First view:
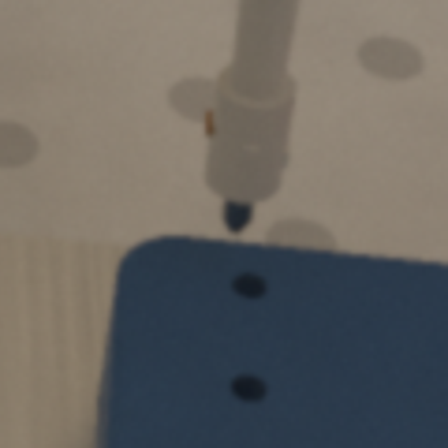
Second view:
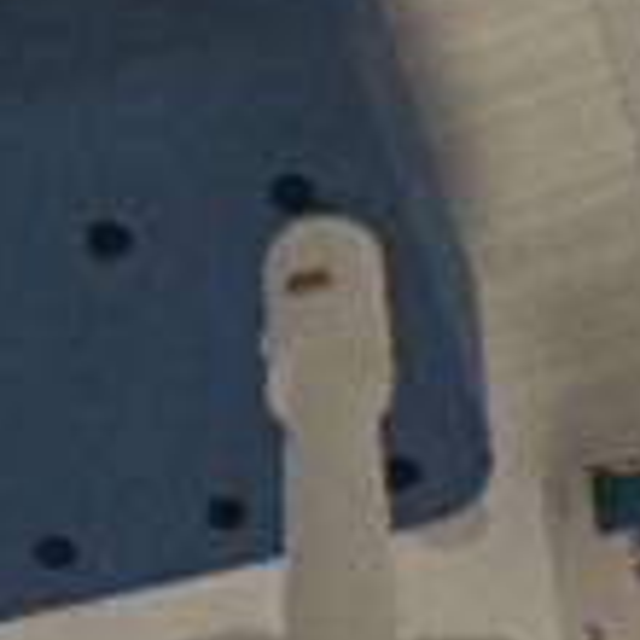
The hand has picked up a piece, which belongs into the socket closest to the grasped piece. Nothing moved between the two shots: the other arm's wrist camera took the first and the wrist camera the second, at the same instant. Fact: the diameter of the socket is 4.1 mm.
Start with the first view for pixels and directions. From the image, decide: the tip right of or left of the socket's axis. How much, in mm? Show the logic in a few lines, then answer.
Tip at [235, 229], socket at [249, 285]
Gap along the axis ≈ 5.4 mm
Pushed straight in, it lands at [228, 263]
Its miss has a component of 25.4 px left
Scale that way ≈ 8.62 px/mm
Offset = 25.4 / 8.62 = 2.9 mm
=> left, 2.9 mm
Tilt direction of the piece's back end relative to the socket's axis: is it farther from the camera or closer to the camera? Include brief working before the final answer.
Tip at [235, 229]
20 mm back along its center line: [256, 87]
If it were straight, that would be at [262, 94]
The difference has a component of 6.3 px farther from the camera
At about 5.94 px/mm, that's 6.3 / 5.94 = 1.1 mm
Its back end leans asin(1.1 / 20) = 3° that way, so its tip points closer to the camera
=> farther
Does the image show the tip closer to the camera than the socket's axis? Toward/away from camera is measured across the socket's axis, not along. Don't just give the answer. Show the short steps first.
The first view: tip at [235, 229], socket at [249, 285]
The second view: tip at [320, 204], socket at [292, 194]
Let g be the gap along the axis, d the offset away from the first view's camera, and s the offset to the right in the first view
s ≈ -3.0 mm
In the first view it looks 5.9 mm out along the axis: 0.72 g + 0.69 d + 0.01 s = 5.9
In the second view it looks 2.3 mm across the axis (right is positive): 0.98 d + 0.2 s = 2.3
Solving: g = 5.4 mm, d = 3.0 mm
=> no
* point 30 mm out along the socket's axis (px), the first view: [292, 83]
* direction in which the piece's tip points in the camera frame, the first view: [-0.06, 0.67, 0.74]
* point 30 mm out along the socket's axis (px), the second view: [280, 485]
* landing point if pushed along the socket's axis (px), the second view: [321, 160]
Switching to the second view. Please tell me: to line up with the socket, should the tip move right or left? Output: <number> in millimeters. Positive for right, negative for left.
-2.3
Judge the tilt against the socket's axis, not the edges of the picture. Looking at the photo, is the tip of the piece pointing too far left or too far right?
It's pointing too far left.
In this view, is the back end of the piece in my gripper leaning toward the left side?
No
